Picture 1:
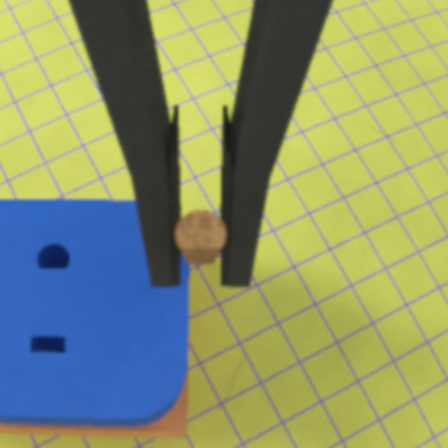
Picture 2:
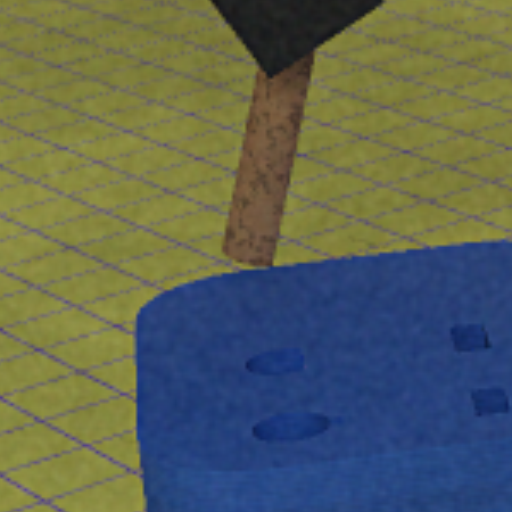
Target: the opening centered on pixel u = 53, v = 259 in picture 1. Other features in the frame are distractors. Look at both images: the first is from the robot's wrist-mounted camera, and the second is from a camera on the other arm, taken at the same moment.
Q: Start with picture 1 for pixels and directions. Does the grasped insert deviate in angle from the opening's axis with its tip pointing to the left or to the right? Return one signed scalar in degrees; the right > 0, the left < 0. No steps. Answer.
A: 6

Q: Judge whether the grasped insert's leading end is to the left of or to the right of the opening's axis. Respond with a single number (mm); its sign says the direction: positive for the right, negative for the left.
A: 33.0

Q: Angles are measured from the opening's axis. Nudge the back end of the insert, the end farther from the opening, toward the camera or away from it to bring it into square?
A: Away from it

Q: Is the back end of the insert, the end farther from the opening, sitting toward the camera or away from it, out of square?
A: Toward the camera
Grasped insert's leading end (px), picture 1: (200, 255)
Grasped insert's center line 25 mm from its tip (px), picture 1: (200, 247)
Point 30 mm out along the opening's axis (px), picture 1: (31, 206)
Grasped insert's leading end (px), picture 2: (253, 254)
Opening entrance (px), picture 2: (281, 361)
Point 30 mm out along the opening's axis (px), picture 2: (251, 82)
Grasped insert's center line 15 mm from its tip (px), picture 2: (277, 130)
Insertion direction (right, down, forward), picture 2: [0.07, 0.97, 0.24]
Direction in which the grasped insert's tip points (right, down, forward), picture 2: [-0.22, 0.94, 0.26]
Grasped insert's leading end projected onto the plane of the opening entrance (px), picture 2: (253, 261)
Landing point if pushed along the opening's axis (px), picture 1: (200, 256)

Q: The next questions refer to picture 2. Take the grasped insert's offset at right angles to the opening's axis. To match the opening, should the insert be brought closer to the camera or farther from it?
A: Closer

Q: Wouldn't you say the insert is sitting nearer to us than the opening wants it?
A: No
